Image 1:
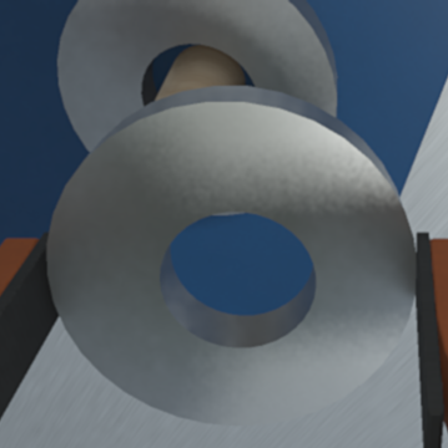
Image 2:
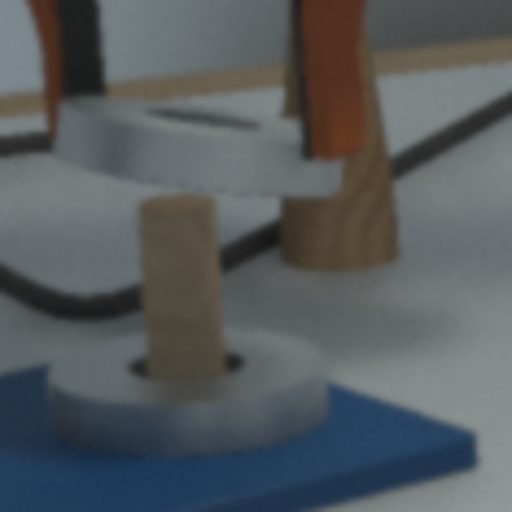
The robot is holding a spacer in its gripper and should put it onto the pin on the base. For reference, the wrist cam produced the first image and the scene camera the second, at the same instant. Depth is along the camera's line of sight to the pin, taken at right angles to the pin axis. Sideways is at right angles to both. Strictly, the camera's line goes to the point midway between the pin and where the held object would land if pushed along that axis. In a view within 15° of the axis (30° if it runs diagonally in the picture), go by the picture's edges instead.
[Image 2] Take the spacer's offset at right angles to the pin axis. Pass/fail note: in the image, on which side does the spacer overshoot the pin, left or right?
Right

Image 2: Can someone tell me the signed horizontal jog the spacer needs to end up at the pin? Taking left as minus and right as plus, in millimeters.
-3.7 mm

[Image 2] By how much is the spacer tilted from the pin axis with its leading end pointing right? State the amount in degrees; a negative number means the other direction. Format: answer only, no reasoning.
-11

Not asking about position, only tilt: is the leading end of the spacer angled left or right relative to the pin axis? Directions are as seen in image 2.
Left

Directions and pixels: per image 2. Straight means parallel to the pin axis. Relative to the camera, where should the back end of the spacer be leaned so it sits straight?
Toward the camera

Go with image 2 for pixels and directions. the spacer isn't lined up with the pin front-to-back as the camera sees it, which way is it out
forward, toward the camera

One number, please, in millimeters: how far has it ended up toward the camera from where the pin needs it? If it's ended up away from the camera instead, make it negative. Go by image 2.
+12.7 mm
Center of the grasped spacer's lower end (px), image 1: (243, 254)
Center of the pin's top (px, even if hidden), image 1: (168, 184)
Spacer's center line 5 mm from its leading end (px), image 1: (241, 269)
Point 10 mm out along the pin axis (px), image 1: (153, 222)
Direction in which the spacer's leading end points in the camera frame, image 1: [-0.12, -0.48, 0.87]
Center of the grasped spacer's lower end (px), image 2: (196, 173)
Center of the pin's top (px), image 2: (176, 202)
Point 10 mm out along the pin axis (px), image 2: (172, 145)
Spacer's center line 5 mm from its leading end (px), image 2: (199, 143)
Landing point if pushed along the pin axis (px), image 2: (199, 217)
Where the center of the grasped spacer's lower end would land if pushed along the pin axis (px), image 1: (249, 225)

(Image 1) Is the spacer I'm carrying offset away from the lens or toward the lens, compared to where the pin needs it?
It's offset away from the lens.

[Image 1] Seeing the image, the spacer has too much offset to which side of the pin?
The right
